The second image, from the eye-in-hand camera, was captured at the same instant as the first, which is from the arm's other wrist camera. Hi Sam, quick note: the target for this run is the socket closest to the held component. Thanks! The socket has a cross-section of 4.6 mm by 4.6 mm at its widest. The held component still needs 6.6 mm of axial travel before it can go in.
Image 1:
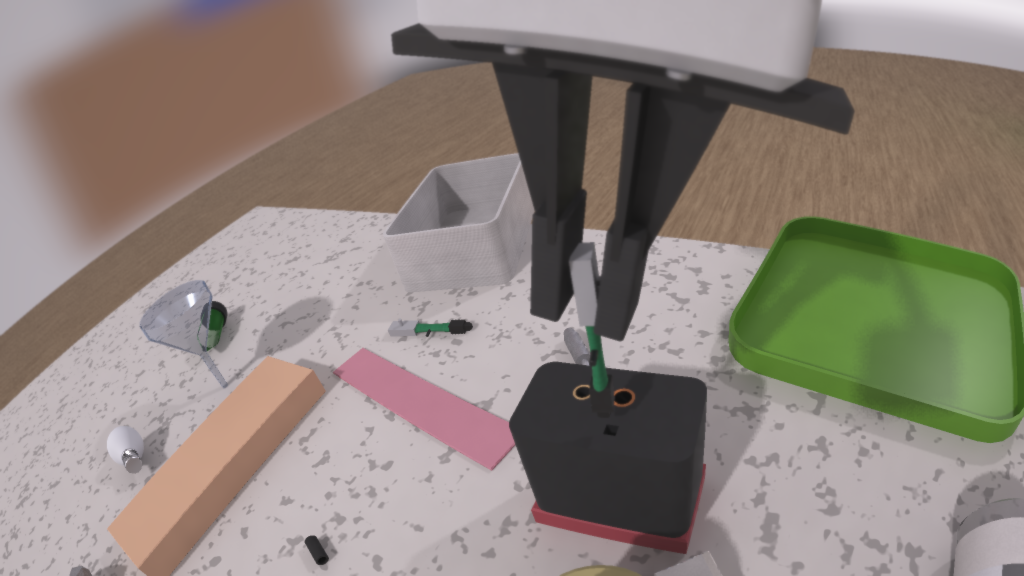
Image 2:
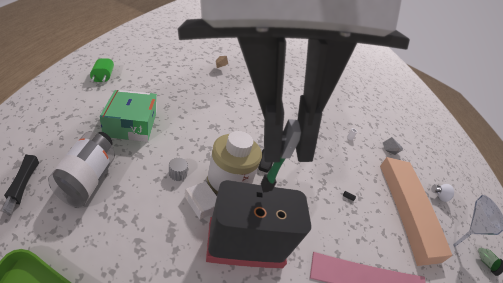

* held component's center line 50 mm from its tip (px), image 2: x=287, y=142
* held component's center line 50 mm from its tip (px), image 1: x=588, y=293
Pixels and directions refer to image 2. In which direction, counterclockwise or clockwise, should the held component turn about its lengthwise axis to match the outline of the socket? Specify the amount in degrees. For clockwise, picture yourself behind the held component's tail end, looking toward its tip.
clockwise, 12°
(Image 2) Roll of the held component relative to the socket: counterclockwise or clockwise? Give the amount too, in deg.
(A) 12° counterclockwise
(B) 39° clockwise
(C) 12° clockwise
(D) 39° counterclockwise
A
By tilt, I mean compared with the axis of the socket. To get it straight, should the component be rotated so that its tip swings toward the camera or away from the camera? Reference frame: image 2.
Toward the camera
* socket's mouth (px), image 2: x=259, y=194
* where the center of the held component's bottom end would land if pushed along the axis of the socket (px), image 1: x=606, y=427
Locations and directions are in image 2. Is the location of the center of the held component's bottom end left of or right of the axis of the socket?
right
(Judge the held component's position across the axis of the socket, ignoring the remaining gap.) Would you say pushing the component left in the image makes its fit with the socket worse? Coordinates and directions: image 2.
No
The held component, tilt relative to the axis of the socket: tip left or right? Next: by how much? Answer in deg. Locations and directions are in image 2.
left, 1°
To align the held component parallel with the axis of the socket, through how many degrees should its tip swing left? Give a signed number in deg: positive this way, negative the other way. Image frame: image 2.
-1
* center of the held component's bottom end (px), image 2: x=264, y=190
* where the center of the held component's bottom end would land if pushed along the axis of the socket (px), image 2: x=262, y=196
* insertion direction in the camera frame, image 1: [0.22, 0.81, 0.55]
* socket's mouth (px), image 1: x=611, y=430
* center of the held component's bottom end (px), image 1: x=604, y=415
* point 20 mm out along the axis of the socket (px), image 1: x=605, y=391
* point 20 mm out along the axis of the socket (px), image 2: x=267, y=177
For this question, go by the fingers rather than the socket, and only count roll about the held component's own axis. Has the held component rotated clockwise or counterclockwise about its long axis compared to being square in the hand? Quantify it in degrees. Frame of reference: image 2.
counterclockwise, 12°
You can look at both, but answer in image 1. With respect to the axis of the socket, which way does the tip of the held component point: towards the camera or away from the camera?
towards
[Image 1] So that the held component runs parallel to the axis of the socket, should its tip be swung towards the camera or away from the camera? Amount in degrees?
away, 3°
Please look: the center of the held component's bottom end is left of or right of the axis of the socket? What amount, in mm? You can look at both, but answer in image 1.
left, 1.3 mm
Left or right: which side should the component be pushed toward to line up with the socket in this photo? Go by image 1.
right
